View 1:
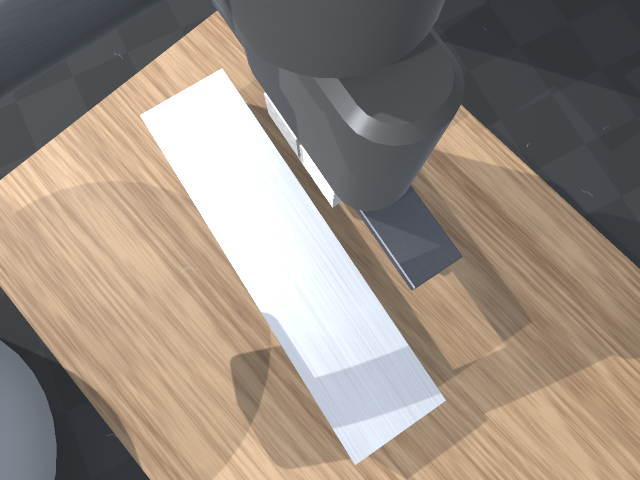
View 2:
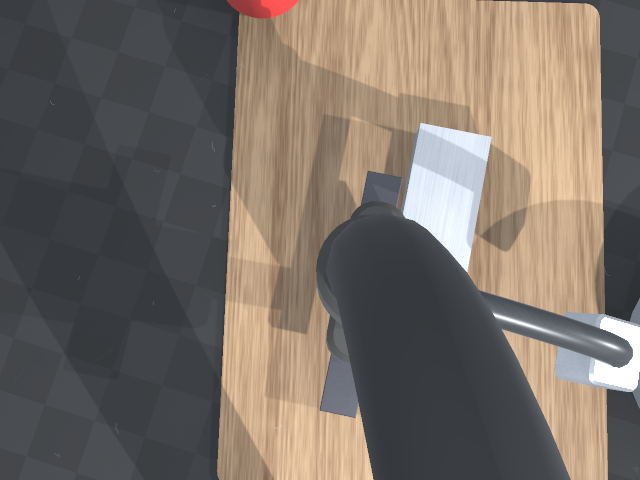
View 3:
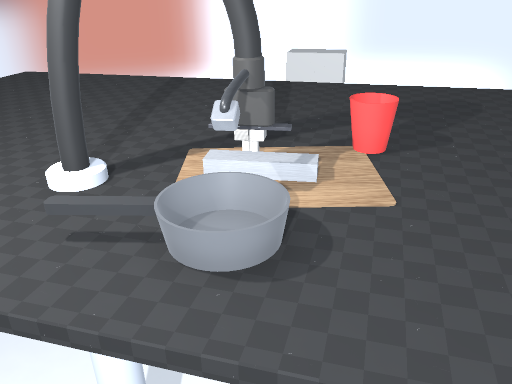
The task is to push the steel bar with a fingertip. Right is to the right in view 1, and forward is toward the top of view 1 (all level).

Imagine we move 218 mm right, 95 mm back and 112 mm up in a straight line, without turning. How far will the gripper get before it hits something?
All the way
